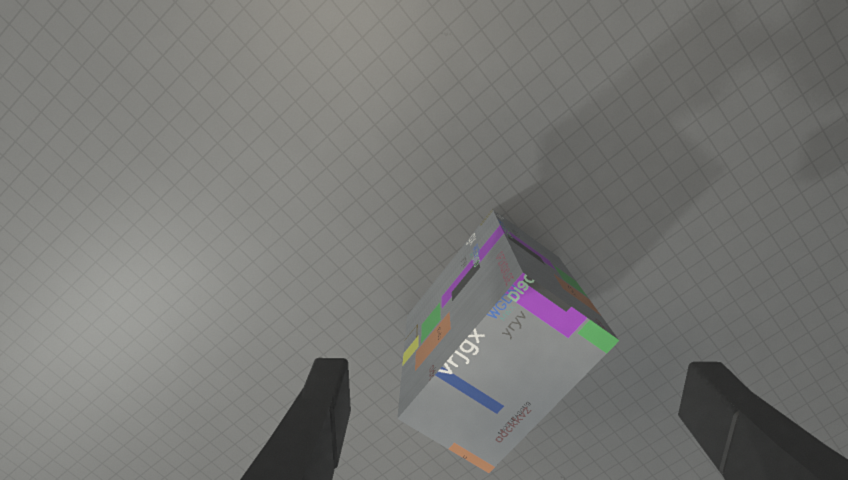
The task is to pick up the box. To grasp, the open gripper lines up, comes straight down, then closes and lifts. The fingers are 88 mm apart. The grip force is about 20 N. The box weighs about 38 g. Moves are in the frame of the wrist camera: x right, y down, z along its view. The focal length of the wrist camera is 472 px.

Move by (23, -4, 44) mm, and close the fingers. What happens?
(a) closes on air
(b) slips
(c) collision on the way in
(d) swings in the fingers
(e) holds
c
